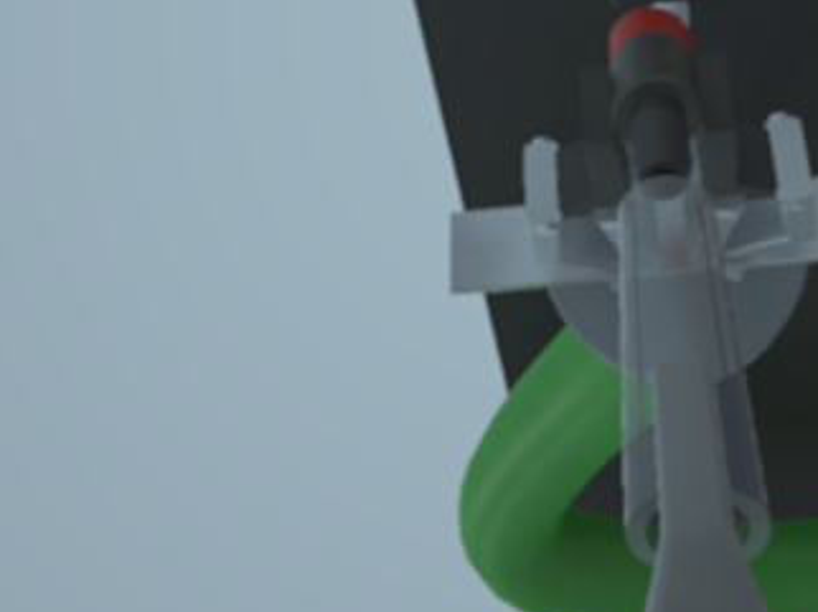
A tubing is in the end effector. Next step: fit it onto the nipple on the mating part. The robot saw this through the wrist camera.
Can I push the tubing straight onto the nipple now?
Yes. It's lined up and straight, so guide it straight on.
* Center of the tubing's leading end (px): (666, 213)
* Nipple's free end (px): (663, 181)
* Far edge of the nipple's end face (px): (665, 200)
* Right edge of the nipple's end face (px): (688, 179)
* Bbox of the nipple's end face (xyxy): [638, 160, 688, 201]
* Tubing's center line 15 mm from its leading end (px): (674, 287)
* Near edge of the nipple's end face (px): (661, 160)
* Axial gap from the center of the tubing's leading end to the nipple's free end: 8 mm
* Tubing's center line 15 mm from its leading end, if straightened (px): (674, 287)
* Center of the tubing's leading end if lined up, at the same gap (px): (666, 213)
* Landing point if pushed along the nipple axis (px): (663, 181)
